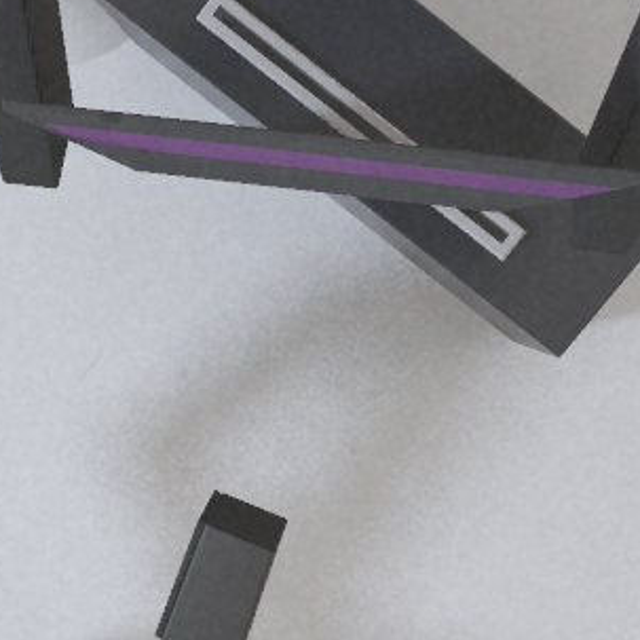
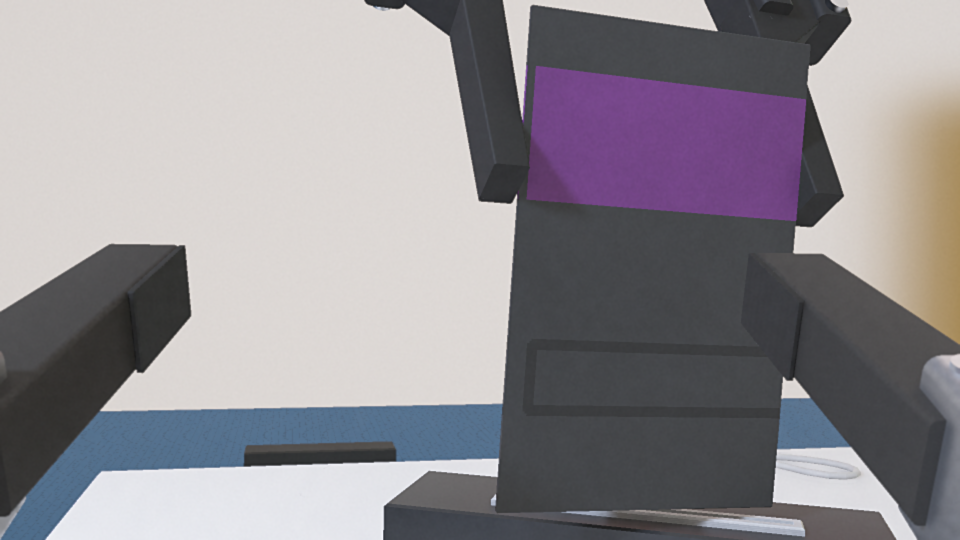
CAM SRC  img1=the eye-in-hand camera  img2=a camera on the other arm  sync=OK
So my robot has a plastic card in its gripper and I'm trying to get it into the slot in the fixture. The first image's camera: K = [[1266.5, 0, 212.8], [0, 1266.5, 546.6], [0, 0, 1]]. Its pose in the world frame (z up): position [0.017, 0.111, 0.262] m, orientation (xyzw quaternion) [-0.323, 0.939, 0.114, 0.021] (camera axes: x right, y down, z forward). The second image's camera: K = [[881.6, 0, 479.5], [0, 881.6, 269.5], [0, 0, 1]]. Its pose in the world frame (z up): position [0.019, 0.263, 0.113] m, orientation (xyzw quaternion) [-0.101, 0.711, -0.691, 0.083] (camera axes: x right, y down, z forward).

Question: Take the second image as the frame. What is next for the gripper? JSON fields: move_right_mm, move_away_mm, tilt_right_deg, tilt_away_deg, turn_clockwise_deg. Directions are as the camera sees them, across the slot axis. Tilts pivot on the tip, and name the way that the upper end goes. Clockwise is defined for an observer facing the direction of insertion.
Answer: {"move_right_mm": 0.4, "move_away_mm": 11.4, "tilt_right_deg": -3, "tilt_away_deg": 0, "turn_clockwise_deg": 31}
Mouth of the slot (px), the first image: (361, 125)
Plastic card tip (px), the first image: (315, 188)
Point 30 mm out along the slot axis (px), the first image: (362, 95)
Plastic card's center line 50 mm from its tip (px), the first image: (318, 167)
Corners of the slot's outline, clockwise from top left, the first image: (222, 6), (507, 232), (499, 242), (214, 17)
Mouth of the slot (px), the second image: (642, 508)
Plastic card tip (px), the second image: (639, 509)
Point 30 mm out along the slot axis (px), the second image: (646, 352)
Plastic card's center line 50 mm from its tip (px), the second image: (661, 230)
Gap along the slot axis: 3.1 mm
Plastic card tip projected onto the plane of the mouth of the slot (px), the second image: (639, 526)
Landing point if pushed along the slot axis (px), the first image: (316, 190)
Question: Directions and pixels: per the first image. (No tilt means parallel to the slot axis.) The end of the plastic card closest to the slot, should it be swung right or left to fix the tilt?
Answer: It should be swung right.
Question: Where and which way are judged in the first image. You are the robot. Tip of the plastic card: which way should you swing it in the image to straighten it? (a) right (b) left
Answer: a
